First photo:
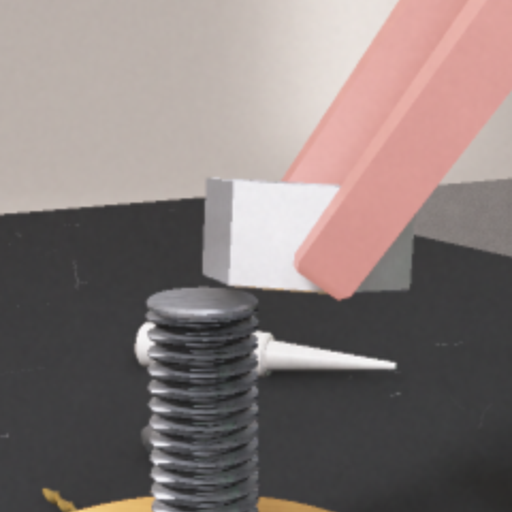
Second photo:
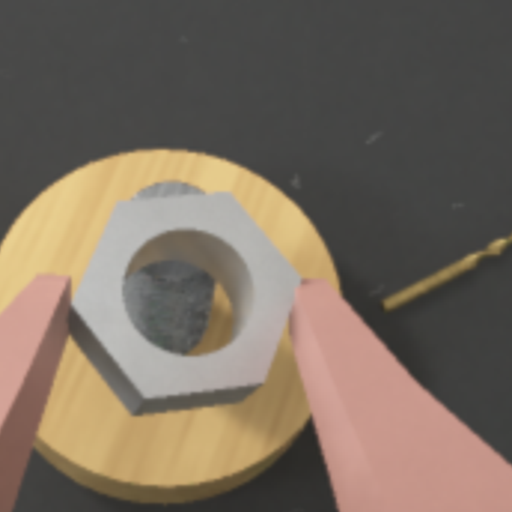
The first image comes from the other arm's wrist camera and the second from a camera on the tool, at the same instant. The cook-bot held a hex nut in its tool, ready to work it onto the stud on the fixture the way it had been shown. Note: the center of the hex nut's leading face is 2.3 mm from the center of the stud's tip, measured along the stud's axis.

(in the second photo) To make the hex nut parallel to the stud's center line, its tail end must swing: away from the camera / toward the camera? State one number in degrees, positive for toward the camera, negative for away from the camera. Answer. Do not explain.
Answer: -3
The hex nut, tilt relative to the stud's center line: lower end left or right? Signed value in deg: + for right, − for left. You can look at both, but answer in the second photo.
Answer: -7
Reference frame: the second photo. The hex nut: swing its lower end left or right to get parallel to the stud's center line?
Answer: Right
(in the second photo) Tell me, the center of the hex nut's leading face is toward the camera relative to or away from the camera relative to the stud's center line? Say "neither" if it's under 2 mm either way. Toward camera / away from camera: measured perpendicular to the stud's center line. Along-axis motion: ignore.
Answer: Toward
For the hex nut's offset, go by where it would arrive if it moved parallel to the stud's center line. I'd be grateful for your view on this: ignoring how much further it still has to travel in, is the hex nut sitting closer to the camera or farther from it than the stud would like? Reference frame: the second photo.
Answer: closer
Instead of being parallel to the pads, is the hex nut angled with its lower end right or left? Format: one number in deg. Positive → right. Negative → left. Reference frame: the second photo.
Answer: -9
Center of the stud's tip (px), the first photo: (202, 298)
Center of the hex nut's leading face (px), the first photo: (304, 282)
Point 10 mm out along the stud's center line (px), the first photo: (201, 240)
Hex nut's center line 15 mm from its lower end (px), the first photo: (309, 196)
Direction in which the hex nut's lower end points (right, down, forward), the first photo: [-0.06, 0.98, 0.17]
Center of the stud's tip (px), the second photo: (172, 228)
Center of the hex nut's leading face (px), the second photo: (172, 318)
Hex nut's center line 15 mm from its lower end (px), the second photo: (186, 294)
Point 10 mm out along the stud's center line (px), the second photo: (174, 205)
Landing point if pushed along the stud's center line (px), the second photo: (172, 322)
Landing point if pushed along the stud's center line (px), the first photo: (304, 295)
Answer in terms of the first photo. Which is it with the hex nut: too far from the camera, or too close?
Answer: Too far from the camera, 2.0 mm.
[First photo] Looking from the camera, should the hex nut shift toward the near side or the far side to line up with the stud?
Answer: Near side
